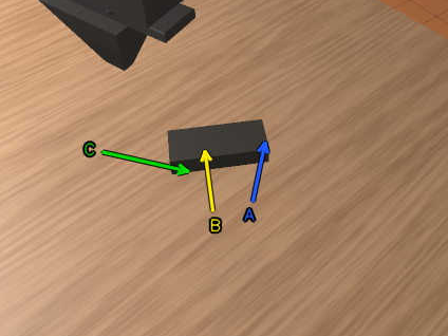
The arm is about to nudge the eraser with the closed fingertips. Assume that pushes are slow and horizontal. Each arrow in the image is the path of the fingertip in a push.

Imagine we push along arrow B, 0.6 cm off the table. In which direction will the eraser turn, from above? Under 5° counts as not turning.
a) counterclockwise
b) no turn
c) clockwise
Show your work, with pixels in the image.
The push goes from (212, 210) to (205, 151).
In the image, it goes mostly up.
The center of mass is at (218, 146).
The push's line passes left of the center of mass.
Pushing up, left of the center of mass, turns it clockwise.
Answer: c
